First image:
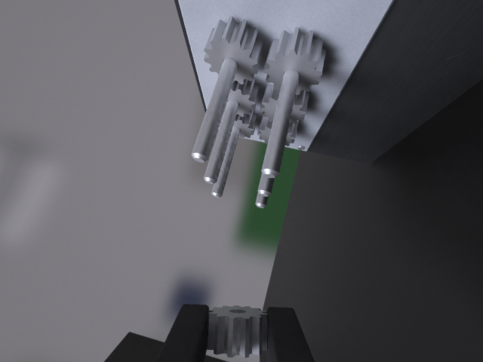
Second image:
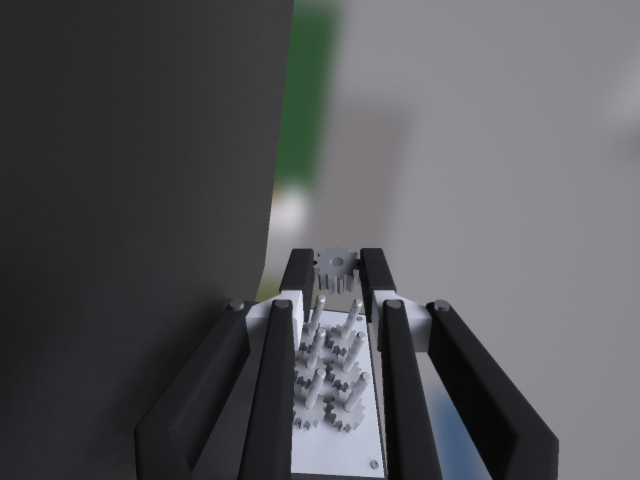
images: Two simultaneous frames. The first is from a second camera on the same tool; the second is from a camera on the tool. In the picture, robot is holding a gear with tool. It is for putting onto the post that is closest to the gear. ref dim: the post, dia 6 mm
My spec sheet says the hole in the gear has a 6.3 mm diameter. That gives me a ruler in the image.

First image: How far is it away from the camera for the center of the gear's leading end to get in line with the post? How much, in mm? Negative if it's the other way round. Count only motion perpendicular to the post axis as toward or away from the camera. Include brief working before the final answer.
The first image: leading end at (237, 311), post at (263, 195)
The second image: leading end at (337, 277), post at (321, 330)
Let g be the gap along the axis, d the offset away from the first image's camera, and s the offset to the right in the first image
s ≈ 0.0 mm
In the first image it looks 44.6 mm out along the axis: 0.96 g + 0.27 d = 44.6
In the second image it looks 26.1 mm out along the axis: 0.55 g + 0.8 d - 0.22 s = 26.1
Solving: g = 46.2 mm, d = 0.8 mm
Answer: -0.8
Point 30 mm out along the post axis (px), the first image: (247, 266)
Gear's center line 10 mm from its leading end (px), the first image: (236, 342)
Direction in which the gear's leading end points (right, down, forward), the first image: [0.03, -0.95, 0.32]
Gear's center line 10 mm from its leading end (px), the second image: (336, 262)
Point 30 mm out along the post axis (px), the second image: (330, 299)
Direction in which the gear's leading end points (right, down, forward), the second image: [0.04, 0.75, 0.66]
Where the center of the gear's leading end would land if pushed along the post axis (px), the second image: (321, 329)
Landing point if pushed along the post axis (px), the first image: (263, 195)
